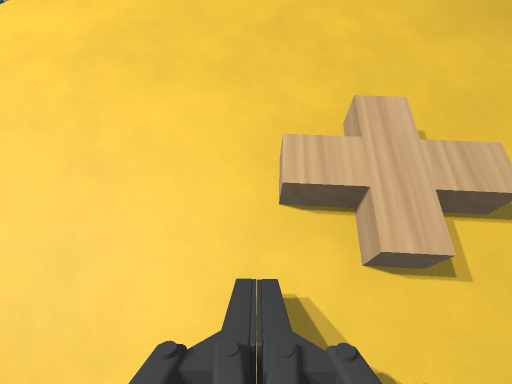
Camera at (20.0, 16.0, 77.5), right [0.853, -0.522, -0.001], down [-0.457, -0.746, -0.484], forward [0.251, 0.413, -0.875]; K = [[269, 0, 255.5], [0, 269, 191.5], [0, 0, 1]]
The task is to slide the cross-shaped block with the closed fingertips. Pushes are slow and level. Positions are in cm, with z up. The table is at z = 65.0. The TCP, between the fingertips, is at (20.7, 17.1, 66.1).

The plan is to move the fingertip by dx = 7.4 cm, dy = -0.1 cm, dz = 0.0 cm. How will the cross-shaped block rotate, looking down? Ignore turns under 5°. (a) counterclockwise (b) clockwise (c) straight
a
